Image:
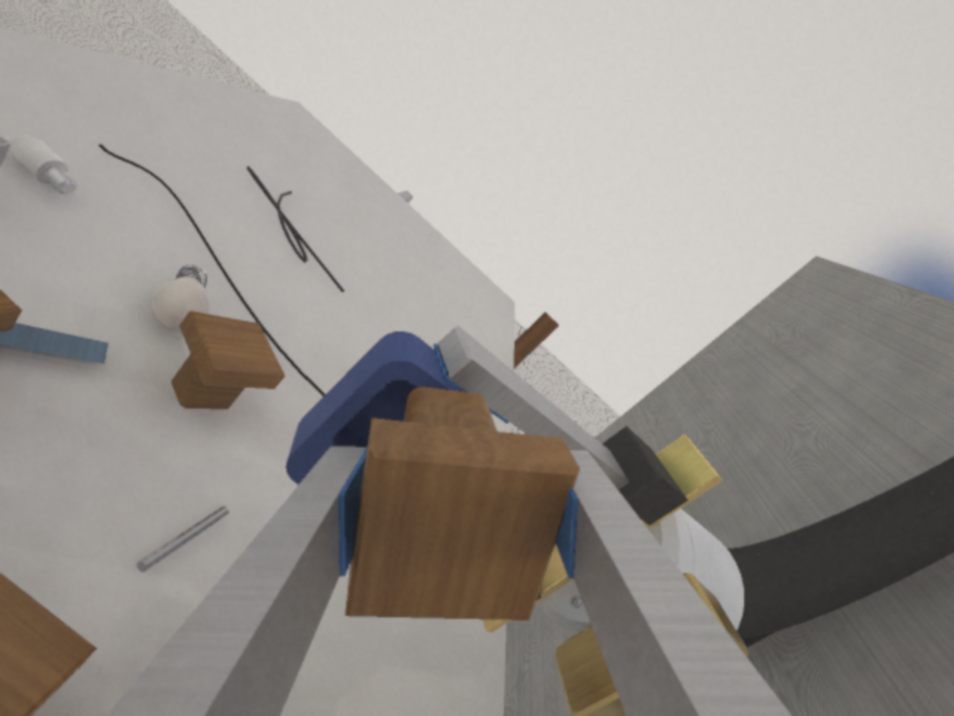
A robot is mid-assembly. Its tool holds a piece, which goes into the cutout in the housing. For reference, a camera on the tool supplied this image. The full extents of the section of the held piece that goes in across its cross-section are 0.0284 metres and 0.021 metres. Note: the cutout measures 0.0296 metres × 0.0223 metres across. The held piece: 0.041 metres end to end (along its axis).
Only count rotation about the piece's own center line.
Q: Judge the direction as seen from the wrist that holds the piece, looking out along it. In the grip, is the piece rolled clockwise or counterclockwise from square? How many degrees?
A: Clockwise, 10°
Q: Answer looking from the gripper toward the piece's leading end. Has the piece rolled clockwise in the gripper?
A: Yes
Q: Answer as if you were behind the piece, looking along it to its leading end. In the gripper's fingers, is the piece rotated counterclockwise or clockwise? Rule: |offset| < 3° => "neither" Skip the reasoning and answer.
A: Clockwise
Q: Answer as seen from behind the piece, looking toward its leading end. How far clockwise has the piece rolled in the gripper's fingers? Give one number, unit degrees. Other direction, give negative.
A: 10
